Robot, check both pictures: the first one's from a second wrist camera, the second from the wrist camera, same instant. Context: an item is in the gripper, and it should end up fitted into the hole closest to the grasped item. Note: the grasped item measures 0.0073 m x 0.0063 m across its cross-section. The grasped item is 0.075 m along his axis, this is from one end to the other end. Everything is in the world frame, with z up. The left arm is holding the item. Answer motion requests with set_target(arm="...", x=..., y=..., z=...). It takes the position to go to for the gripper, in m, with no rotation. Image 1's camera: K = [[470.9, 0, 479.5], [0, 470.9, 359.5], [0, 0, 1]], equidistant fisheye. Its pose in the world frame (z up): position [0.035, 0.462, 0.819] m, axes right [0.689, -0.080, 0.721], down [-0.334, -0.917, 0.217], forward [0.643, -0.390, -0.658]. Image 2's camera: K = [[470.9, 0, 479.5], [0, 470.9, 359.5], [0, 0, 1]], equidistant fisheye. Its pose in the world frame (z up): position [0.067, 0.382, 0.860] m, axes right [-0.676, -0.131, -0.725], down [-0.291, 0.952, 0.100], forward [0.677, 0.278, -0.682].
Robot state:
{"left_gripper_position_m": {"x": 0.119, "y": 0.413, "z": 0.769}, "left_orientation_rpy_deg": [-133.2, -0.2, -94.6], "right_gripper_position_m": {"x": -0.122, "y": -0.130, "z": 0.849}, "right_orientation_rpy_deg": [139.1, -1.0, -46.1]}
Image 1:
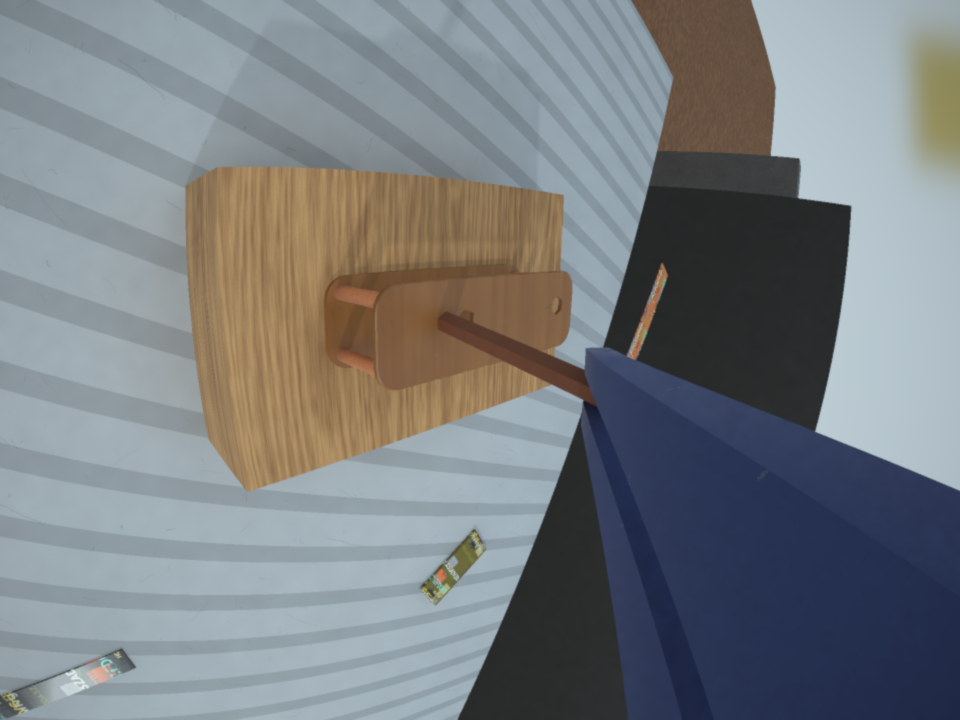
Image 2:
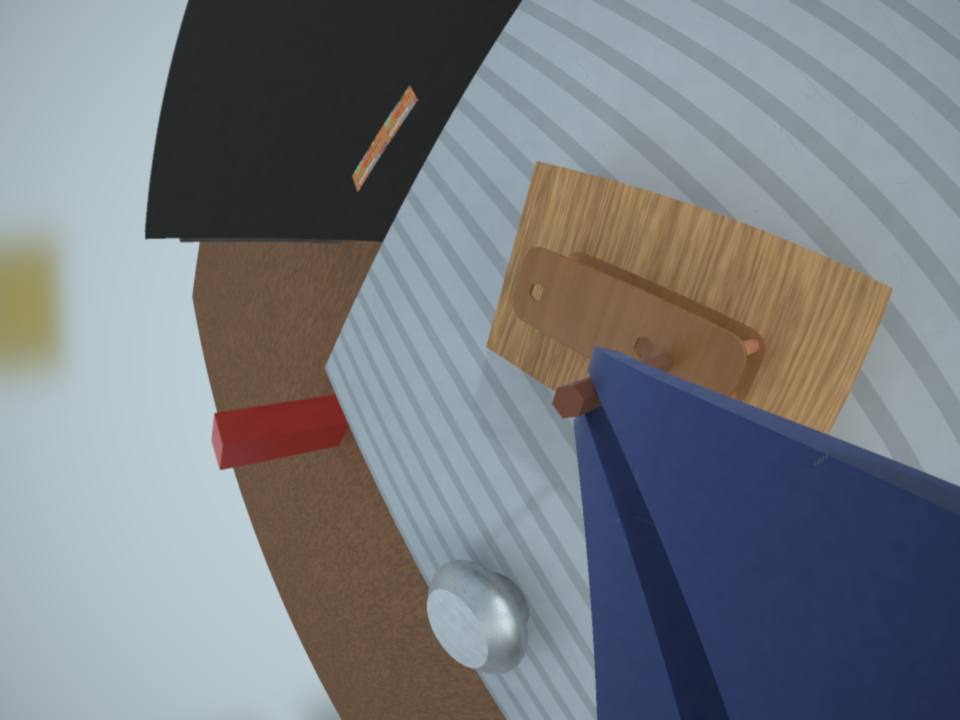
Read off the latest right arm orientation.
[139.1, -1.0, -46.1]

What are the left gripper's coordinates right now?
{"x": 0.119, "y": 0.413, "z": 0.769}
